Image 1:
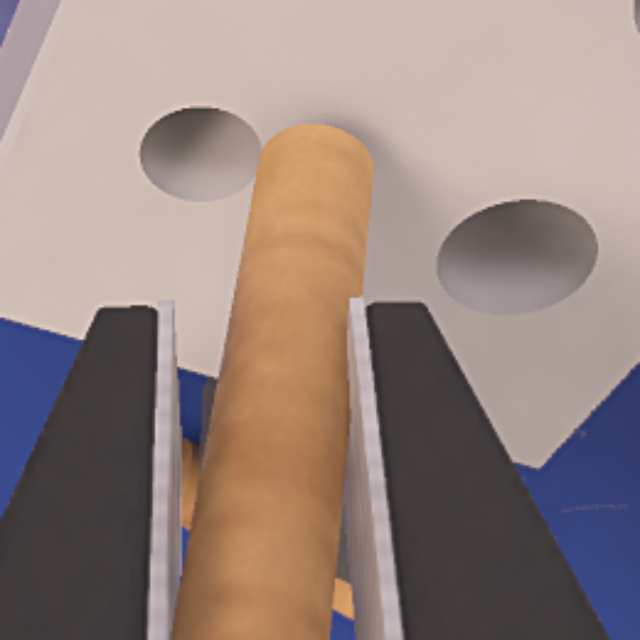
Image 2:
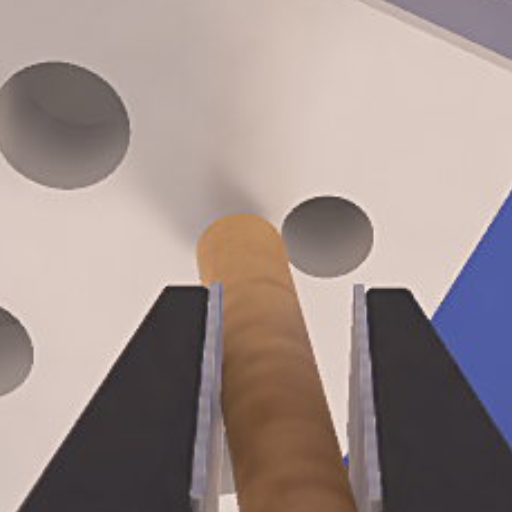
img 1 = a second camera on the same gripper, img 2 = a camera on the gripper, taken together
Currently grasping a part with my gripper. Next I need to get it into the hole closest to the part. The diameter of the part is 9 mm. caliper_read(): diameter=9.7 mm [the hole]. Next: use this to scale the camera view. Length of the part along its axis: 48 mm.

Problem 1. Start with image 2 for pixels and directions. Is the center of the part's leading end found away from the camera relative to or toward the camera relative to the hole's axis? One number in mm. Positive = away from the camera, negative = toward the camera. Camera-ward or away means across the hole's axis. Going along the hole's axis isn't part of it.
0.5
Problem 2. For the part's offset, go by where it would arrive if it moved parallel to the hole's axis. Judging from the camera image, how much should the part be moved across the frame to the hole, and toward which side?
9.0 mm toward the right
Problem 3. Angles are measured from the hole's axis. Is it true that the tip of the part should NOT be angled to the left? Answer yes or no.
yes
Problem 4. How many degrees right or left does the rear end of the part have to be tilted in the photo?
8° left.
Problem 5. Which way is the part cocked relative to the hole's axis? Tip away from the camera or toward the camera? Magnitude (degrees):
0°
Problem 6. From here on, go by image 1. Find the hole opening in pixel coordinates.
(201, 155)
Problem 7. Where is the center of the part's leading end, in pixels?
(316, 164)
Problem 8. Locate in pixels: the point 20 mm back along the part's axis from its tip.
(290, 352)
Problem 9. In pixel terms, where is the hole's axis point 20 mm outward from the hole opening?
(200, 343)
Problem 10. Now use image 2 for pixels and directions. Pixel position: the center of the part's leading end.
(239, 249)
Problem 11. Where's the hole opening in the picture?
(326, 237)
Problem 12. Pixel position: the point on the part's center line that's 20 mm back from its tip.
(264, 360)
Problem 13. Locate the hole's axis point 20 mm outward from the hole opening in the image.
(331, 345)
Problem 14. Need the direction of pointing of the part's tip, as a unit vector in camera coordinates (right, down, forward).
[-0.14, -0.56, 0.82]
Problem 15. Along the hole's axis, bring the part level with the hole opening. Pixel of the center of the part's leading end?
(239, 240)
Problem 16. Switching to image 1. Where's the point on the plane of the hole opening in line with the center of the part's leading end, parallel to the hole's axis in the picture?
(315, 149)
